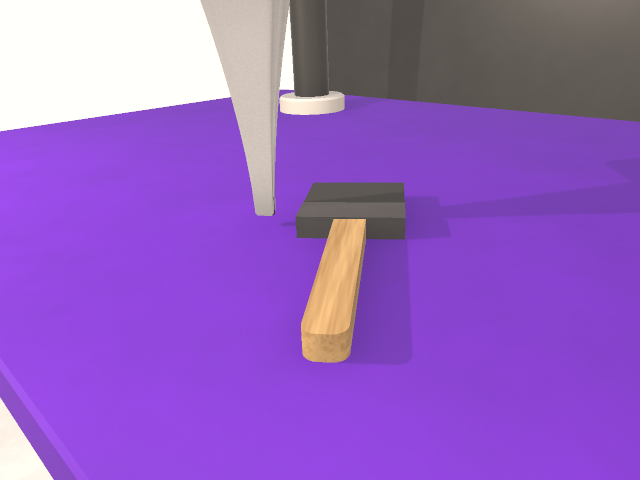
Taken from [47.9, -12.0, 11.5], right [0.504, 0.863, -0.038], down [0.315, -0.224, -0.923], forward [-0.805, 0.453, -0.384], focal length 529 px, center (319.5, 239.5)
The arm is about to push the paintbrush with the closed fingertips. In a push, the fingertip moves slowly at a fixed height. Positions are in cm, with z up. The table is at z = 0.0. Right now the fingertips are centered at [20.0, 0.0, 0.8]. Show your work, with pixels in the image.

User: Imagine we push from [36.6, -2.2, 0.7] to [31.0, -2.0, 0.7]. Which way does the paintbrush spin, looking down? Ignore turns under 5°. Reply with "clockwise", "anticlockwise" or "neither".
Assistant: Center of mass: [350, 227]
Path: [415, 368] to [332, 298]
Looking along the push, its line passes 5.0 cm left of the center of mass.
Pushing on the left turns it clockwise.
Answer: clockwise
